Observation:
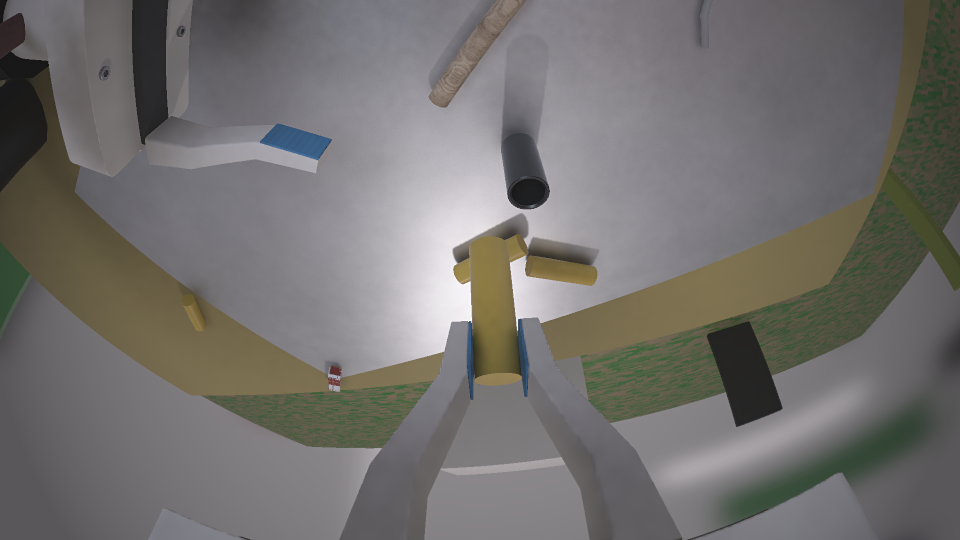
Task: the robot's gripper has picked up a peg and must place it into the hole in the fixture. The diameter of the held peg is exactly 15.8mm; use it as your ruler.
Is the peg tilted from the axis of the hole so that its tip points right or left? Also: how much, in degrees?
0°

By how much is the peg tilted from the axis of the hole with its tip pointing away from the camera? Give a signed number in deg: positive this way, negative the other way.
-8

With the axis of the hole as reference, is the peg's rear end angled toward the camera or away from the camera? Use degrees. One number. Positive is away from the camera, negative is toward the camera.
8
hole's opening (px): (528, 193)
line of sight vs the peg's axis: 54°
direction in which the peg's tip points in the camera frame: [-0.05, -0.84, 0.54]
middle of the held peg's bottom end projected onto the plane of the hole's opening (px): (485, 194)
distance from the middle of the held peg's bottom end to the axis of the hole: 20.9 mm
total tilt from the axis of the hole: 8°
